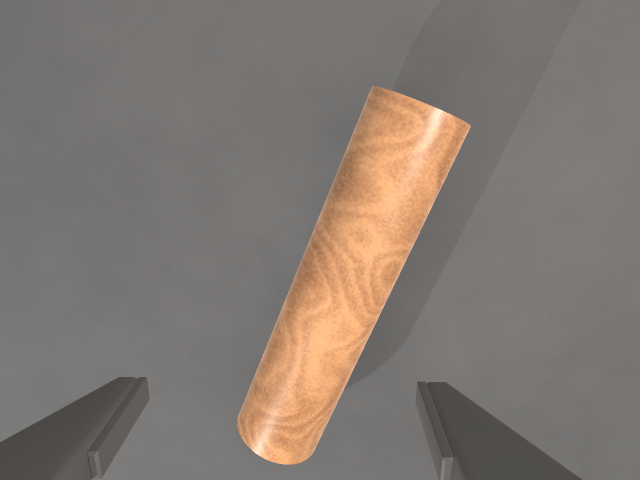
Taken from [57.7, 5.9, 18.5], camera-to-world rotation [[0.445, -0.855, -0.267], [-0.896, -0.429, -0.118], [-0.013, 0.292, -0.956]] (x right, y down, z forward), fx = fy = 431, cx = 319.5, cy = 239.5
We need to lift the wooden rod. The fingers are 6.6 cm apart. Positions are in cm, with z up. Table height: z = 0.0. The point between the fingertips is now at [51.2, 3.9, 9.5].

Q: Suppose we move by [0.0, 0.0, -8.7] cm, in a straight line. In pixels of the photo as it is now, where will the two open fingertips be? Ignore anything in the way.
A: [226, 265] and [376, 267]

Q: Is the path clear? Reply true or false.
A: false

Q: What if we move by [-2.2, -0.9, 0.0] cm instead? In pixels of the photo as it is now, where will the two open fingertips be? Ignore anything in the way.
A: [152, 465] and [402, 469]

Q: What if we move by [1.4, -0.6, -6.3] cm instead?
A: [241, 264] and [415, 266]
